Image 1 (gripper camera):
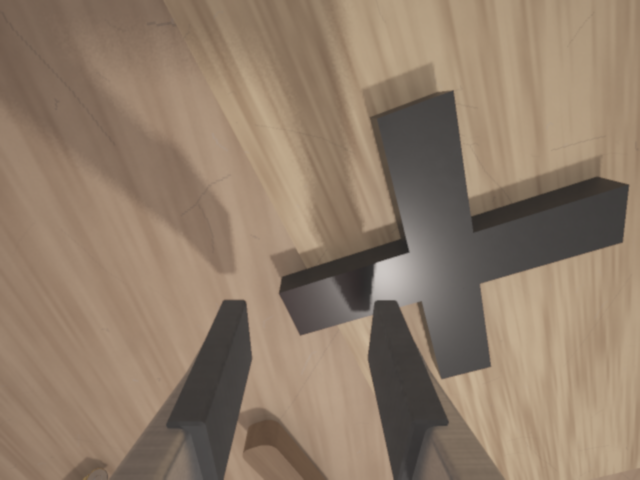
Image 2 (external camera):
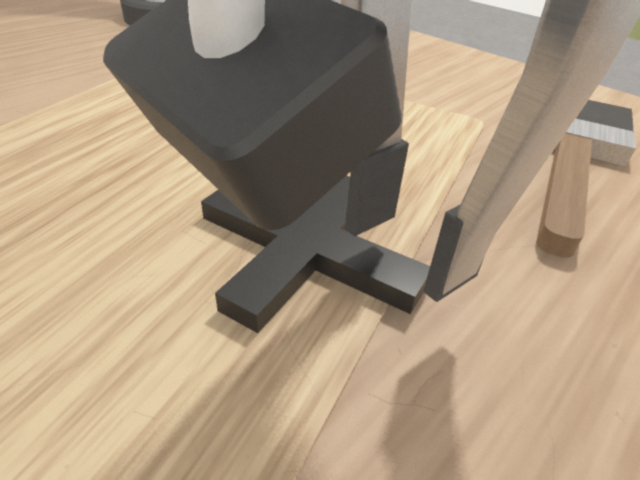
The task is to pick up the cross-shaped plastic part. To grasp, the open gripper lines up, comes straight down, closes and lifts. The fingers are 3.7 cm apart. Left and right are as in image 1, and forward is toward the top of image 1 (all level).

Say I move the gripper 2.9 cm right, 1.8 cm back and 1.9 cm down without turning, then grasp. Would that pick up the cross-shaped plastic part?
No.

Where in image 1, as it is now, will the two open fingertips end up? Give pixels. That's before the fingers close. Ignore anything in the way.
(338, 329) and (431, 329)

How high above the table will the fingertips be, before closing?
0.6 cm
